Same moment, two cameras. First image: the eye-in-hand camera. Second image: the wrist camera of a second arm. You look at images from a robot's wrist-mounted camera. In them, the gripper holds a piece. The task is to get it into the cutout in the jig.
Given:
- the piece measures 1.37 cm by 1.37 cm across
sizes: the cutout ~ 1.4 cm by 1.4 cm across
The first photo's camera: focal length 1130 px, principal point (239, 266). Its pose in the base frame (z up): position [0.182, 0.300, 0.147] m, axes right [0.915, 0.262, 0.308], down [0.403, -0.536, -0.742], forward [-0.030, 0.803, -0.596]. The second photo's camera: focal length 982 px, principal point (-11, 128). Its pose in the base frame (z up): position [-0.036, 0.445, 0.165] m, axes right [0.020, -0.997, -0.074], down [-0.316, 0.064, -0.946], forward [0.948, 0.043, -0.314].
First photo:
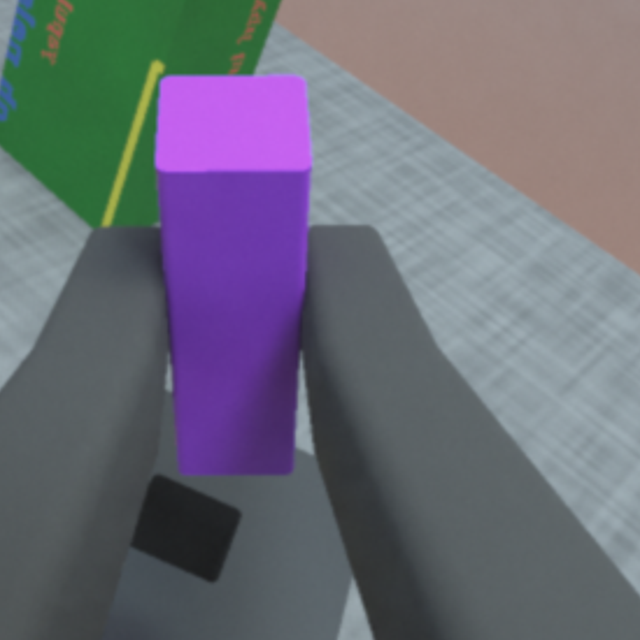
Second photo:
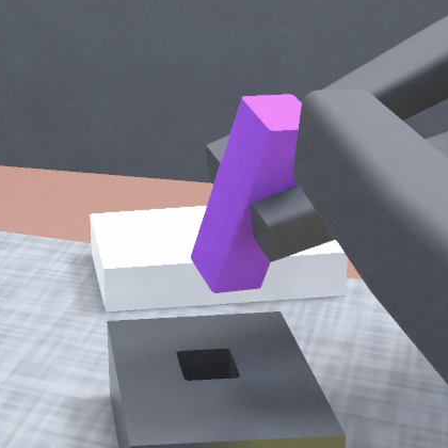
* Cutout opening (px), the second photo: (207, 364)
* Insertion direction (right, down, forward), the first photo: [-0.31, 0.74, 0.60]
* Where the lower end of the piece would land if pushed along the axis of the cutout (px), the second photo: (225, 362)
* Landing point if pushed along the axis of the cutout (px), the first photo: (177, 552)
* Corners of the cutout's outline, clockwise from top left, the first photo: (154, 471), (243, 511), (216, 585), (120, 542)
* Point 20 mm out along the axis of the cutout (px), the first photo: (227, 432)
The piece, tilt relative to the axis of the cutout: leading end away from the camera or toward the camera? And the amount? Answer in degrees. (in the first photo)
Away, 13 degrees
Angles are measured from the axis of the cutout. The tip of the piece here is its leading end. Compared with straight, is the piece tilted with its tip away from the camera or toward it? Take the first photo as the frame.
It's tilted with its tip away from the camera.
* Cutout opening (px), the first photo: (184, 526)
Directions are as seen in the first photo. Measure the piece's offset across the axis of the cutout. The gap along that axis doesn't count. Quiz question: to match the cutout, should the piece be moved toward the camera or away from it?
Away from it
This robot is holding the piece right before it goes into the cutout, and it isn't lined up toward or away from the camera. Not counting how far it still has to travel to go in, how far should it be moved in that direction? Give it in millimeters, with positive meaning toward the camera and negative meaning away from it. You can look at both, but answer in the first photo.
-4.6 mm
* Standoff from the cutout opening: 25.8 mm
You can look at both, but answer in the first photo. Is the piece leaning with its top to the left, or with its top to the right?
Top to the left
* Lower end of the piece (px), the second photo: (225, 271)
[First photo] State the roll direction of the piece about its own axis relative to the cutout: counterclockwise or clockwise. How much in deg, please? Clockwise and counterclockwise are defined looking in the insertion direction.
Counterclockwise, 18 degrees
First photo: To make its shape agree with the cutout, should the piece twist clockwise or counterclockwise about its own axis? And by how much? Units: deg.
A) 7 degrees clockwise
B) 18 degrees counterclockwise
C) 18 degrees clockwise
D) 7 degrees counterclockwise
C
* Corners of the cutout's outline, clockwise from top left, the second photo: (175, 351), (229, 348), (241, 377), (184, 380)
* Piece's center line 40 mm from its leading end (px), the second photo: (271, 140)
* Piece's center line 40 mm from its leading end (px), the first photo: (233, 184)
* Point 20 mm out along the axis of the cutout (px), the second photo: (207, 294)
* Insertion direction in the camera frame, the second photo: [0.07, 0.95, 0.31]
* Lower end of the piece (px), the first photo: (235, 427)
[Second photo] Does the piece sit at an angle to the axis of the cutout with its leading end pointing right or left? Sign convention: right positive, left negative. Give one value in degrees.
-15
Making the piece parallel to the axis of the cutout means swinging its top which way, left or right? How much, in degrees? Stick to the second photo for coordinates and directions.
Left, 15 degrees
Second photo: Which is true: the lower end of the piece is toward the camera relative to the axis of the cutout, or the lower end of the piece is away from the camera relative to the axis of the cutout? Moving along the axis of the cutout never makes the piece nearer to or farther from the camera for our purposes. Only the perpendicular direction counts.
Away
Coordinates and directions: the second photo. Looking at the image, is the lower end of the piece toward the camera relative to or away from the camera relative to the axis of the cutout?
Away
